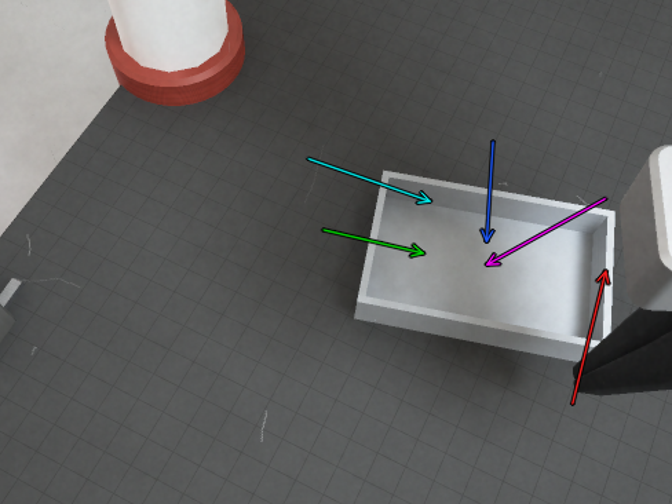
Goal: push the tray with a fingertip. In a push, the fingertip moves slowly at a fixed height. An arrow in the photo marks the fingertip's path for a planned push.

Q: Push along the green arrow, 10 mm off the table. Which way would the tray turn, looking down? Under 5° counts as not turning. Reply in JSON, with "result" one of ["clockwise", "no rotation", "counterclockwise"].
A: {"result": "no rotation"}
